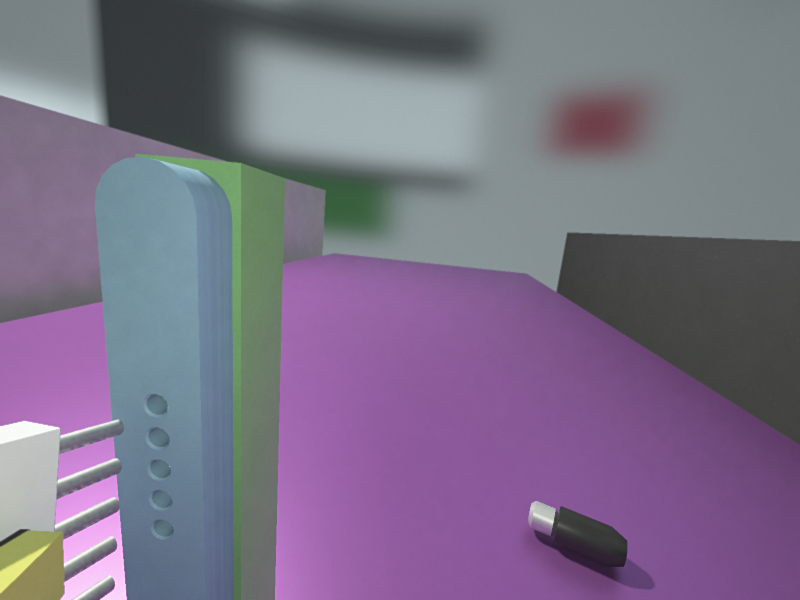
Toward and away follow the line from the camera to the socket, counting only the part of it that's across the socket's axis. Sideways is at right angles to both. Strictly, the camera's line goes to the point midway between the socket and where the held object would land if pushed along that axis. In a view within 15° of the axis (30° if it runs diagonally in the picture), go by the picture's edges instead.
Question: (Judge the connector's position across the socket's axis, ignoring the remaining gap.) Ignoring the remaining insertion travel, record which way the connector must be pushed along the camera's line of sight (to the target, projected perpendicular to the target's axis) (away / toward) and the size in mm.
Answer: Toward, 4.3 mm
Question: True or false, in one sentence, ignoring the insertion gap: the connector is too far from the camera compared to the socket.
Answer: True, it is too far from the camera.
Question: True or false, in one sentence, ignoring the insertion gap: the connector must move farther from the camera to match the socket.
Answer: False, it must not move farther from the camera.
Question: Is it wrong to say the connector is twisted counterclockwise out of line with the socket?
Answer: No
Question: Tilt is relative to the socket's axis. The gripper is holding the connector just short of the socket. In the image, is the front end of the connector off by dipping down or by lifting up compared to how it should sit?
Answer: down
